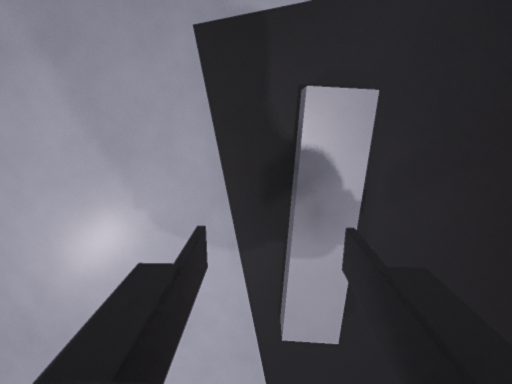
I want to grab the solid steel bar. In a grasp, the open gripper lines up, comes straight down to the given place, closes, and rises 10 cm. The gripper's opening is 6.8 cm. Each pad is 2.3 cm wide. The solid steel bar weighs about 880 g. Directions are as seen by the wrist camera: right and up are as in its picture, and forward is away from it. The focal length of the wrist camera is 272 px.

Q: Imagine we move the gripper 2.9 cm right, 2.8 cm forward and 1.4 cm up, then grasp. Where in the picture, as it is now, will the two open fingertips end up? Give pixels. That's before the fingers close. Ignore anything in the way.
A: (263, 214) and (375, 216)

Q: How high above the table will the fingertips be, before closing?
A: 1.0 cm

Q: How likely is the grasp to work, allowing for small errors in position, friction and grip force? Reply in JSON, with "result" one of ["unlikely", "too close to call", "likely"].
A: {"result": "likely"}

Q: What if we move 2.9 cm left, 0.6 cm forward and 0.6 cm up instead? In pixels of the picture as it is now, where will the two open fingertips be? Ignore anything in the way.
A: (155, 232) and (283, 234)
